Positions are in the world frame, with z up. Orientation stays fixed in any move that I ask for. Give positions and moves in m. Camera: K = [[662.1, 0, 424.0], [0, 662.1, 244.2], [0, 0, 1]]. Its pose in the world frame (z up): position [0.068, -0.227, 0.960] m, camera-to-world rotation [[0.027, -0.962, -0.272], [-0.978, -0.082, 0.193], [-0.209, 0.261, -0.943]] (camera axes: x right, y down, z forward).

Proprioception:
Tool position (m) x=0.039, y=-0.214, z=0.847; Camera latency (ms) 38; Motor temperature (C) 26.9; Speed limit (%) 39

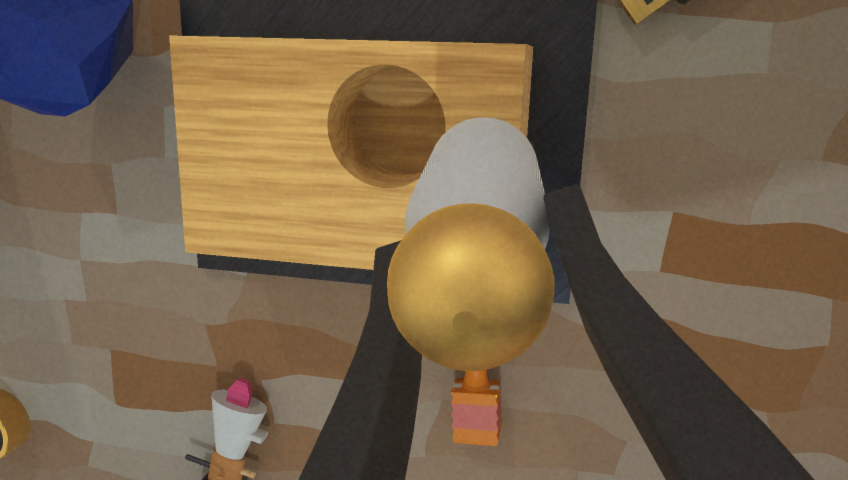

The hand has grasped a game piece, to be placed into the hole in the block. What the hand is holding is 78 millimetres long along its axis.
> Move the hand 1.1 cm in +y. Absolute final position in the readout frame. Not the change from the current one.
x=0.039, y=-0.203, z=0.847
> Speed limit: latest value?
39%
